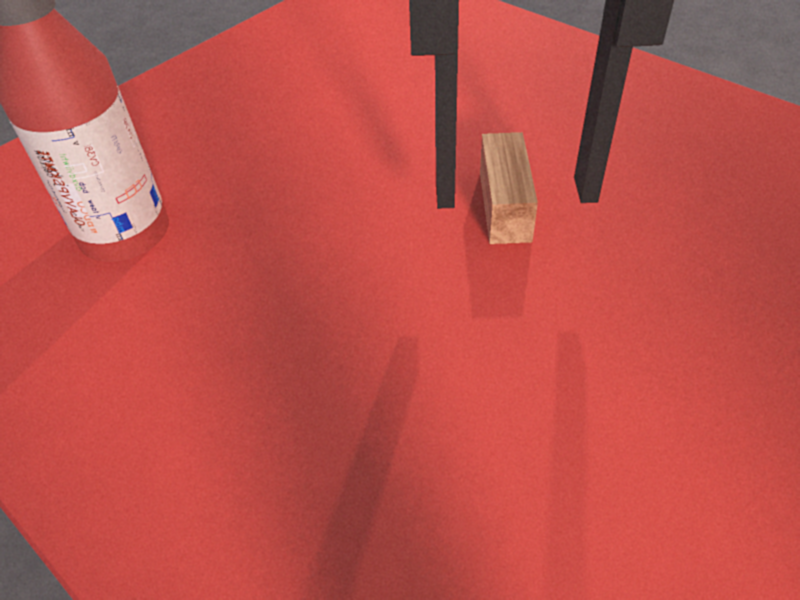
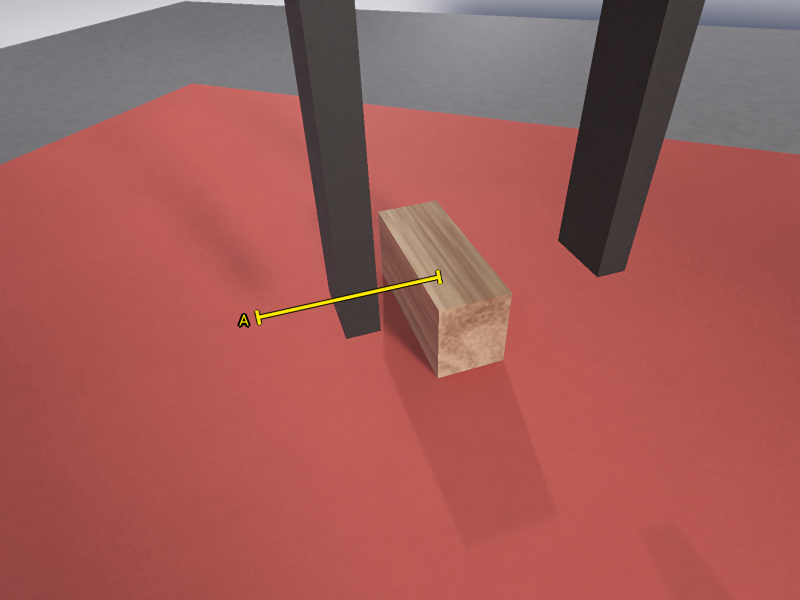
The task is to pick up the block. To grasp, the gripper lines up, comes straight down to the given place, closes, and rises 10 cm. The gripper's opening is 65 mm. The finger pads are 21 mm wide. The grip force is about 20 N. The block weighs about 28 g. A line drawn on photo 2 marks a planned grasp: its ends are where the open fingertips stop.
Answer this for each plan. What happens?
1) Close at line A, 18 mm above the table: A finger hits the block on the way in.
